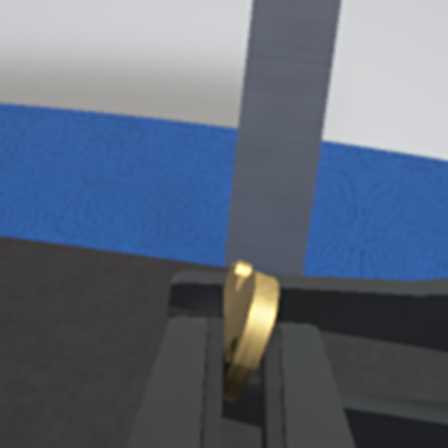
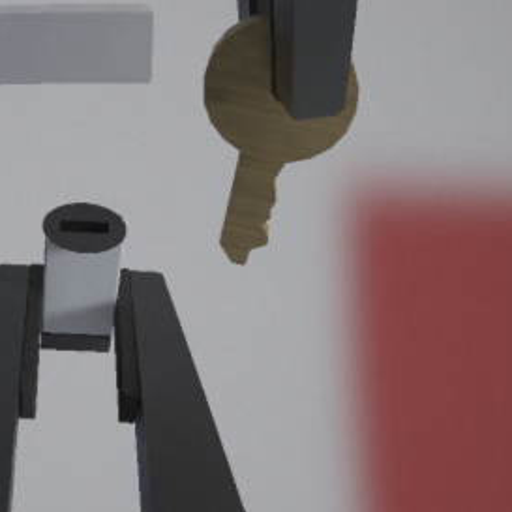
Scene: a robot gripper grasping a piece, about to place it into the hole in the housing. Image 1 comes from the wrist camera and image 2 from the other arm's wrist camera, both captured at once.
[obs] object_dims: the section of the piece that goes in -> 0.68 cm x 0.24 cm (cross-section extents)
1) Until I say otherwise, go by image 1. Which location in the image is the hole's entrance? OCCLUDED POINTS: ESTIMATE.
(186, 372)
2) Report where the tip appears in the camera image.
(236, 269)
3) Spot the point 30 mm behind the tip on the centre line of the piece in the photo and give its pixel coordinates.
(241, 342)
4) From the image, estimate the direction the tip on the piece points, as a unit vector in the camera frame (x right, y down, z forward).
[-0.06, -0.43, 0.90]
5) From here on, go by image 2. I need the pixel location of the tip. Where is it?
(238, 259)
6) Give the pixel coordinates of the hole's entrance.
(84, 227)
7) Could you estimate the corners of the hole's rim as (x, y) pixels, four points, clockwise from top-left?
(60, 219), (108, 222), (109, 234), (60, 231)
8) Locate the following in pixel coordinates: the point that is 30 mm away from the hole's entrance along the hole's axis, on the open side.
(100, 40)
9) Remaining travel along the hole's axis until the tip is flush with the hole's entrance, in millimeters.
0.6 mm
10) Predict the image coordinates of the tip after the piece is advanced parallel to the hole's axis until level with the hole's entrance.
(237, 262)
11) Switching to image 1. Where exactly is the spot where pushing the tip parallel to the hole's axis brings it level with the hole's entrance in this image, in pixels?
(236, 268)
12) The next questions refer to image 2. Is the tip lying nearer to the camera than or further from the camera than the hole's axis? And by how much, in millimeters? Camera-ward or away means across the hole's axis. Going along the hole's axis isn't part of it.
nearer, 2.3 mm
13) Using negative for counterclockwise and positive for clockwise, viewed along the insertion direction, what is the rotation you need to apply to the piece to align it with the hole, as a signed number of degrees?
-14°
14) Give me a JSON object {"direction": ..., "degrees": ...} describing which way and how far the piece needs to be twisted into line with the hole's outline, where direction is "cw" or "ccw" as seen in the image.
{"direction": "ccw", "degrees": 14}
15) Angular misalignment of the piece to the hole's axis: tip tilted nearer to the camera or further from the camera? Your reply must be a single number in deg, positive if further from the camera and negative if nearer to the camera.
1
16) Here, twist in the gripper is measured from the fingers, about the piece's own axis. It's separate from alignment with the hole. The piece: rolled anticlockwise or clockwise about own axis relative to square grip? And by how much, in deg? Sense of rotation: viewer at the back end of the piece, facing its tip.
clockwise, 19 degrees
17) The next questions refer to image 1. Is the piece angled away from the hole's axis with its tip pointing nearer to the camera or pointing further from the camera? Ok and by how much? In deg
0 degrees
